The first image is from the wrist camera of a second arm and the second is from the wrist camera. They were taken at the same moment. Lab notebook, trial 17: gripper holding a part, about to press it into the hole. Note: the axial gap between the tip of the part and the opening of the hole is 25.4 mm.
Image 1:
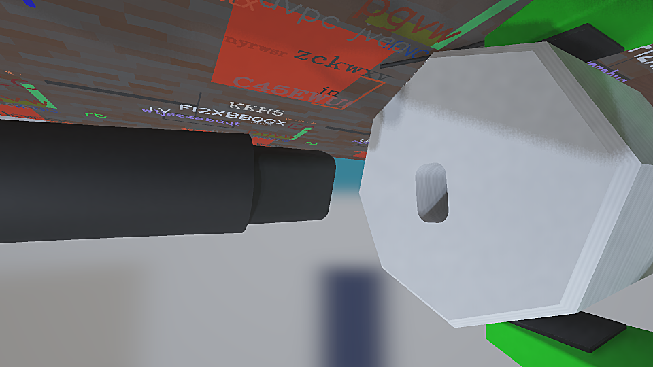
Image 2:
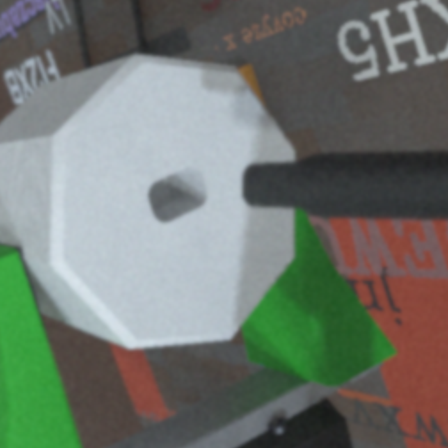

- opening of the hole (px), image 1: (430, 192)
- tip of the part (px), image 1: (322, 185)
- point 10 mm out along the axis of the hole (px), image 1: (395, 193)
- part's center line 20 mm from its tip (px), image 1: (192, 184)
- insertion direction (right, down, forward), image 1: [0.86, 0.01, 0.51]
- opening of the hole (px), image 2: (178, 194)
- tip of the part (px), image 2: (269, 185)
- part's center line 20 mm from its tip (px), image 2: (364, 185)
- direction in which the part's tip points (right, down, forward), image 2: [-0.48, 0.01, 0.88]
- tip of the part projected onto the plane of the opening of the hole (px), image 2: (183, 185)
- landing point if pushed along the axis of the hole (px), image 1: (426, 185)

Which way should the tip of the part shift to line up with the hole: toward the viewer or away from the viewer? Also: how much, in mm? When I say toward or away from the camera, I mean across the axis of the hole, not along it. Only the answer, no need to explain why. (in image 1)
toward, 1.2 mm

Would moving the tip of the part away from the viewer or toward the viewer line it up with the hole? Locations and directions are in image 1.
toward

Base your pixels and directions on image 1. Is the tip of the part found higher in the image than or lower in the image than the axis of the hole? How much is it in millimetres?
higher, 1.5 mm

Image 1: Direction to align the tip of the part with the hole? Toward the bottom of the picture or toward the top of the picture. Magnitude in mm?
down, 1.5 mm

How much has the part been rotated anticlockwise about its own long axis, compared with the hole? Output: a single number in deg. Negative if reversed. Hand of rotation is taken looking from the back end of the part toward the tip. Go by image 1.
-22.9

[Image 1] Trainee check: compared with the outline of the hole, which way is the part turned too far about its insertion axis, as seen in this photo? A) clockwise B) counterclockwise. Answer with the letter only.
A

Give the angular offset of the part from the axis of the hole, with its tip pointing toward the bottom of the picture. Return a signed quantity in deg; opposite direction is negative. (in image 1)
0.0
